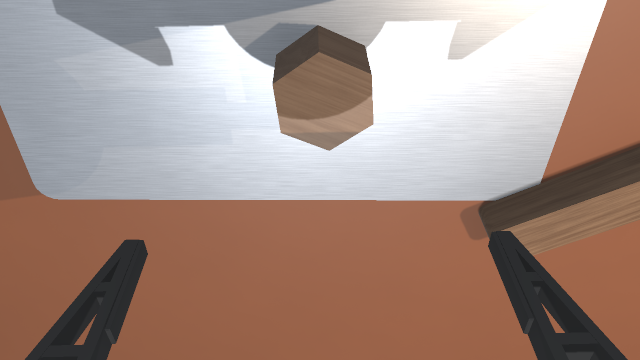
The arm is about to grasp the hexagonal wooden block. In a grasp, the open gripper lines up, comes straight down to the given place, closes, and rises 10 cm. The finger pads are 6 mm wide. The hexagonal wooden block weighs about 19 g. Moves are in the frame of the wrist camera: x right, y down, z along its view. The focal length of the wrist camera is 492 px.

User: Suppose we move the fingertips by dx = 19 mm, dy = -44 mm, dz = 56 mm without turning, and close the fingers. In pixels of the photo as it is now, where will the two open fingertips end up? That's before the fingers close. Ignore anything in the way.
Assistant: (238, 122) and (488, 116)

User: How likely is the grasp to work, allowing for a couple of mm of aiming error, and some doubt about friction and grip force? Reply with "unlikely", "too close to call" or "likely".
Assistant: too close to call

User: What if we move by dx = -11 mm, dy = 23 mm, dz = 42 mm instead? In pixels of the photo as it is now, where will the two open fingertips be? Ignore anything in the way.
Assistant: (155, 291) and (423, 285)

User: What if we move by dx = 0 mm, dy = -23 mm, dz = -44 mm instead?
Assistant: (72, 164) and (560, 154)

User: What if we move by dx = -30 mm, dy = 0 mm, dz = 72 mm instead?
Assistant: (136, 224) and (368, 219)

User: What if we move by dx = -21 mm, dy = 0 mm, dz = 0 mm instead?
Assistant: (78, 246) and (421, 238)
